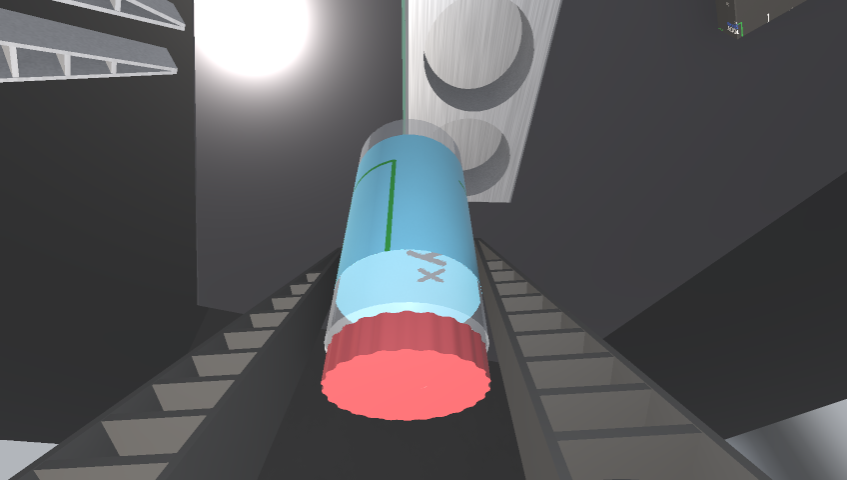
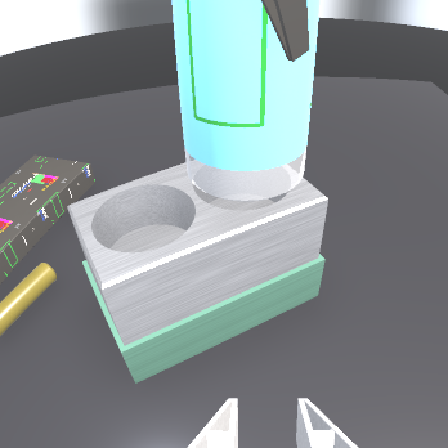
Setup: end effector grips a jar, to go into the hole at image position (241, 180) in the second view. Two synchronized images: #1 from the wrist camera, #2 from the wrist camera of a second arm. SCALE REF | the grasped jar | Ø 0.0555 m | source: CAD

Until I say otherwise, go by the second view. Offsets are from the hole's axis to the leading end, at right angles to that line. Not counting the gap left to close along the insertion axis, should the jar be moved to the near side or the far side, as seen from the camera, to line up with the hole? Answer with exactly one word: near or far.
far

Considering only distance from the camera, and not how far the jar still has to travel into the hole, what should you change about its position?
Move it farther from the camera

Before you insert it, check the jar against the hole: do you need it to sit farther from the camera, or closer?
Farther

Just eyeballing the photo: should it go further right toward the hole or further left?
It should go further left.

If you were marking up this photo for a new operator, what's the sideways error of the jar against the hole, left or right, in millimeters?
Right, 2.0 mm
